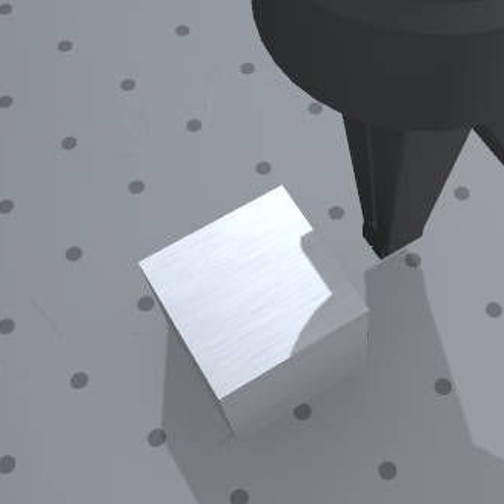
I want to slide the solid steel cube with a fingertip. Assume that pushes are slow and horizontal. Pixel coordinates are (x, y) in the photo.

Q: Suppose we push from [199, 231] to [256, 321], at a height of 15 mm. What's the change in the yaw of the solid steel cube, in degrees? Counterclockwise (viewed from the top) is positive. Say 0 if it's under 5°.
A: 0
